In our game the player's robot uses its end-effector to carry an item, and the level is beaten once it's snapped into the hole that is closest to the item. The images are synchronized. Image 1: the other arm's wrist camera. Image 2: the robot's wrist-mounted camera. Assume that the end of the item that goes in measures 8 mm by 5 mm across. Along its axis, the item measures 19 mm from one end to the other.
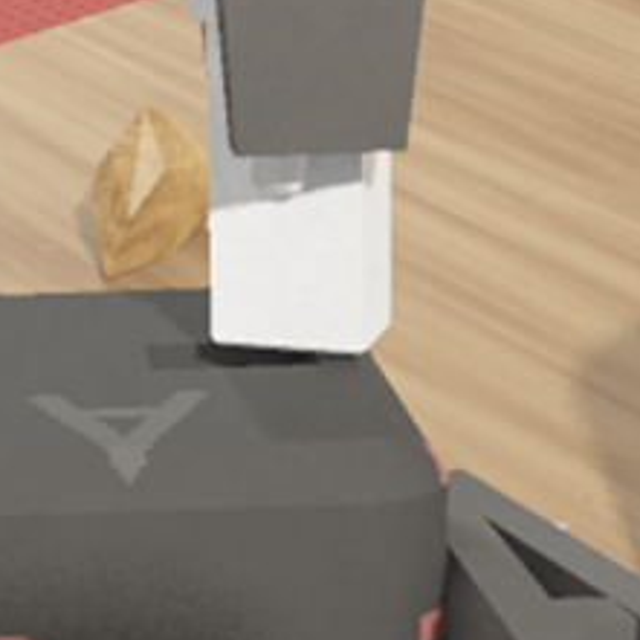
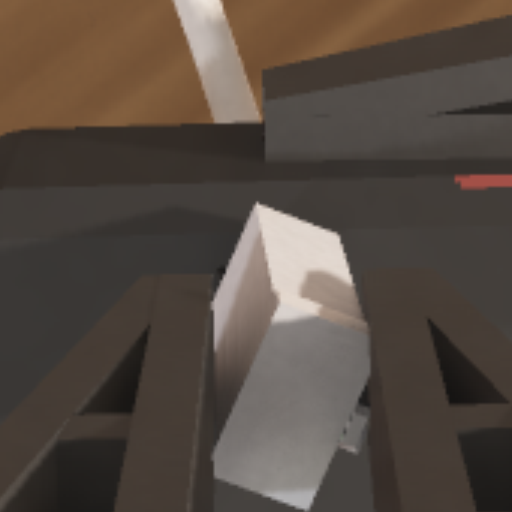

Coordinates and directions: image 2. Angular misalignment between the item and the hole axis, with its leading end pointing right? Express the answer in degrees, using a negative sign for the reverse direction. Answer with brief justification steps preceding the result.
Leading end at (268, 280)
10 mm back along its center line: (281, 343)
If it were straight, that would be at (269, 340)
The difference has a component of 12.0 px right
At about 19.23 px/mm, that's 12.0 / 19.23 = 0.6 mm
Its back end leans asin(0.6 / 10) = 3° that way, so its leading end points left
Final answer: -3

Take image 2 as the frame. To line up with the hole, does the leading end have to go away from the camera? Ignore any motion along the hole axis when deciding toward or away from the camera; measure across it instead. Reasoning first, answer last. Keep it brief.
Image 2: leading end at (268, 280), hole at (269, 338)
Image 1: leading end at (302, 336), hole at (230, 354)
Let g be the gap along the axis, d the offset away from image 2's camera, and s the offset to the right in image 2
s ≈ 0.0 mm
In image 2 it looks -3.3 mm out along the axis: 0.33 g + 0.94 d = -3.3
In image 1 it looks 0.9 mm out along the axis: 0.97 g - 0.02 d - 0.24 s = 0.9
Solving: g = 0.8 mm, d = -3.8 mm
Final answer: Yes

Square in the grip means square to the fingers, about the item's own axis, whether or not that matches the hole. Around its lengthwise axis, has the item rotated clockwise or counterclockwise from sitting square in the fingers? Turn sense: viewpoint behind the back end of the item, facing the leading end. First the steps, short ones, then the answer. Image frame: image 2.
Across its leading end, its midline runs from (227, 264) to (309, 296)
Square in the fingers, that would run from (224, 282) to (313, 278)
So it's rolled about 25° clockwise
Final answer: Clockwise

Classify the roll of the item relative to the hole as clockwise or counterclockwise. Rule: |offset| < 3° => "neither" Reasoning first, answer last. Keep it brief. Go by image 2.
Across its leading end, its midline runs from (227, 264) to (309, 296)
Matched to the hole, that would run from (224, 282) to (313, 278)
So it's rolled about 25° clockwise
Final answer: Clockwise
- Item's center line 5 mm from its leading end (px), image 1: (300, 244)
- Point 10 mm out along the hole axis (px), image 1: (228, 165)
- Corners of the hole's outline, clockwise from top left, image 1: (144, 344), (306, 339), (320, 364), (151, 370)
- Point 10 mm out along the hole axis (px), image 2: (270, 402)
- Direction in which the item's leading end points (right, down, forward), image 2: [-0.05, -0.26, 0.96]
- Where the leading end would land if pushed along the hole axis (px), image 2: (268, 275)
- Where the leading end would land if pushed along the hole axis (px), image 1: (302, 352)

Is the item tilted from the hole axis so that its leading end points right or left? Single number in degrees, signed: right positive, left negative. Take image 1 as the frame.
1

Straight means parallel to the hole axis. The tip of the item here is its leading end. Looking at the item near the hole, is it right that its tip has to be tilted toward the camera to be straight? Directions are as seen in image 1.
Yes
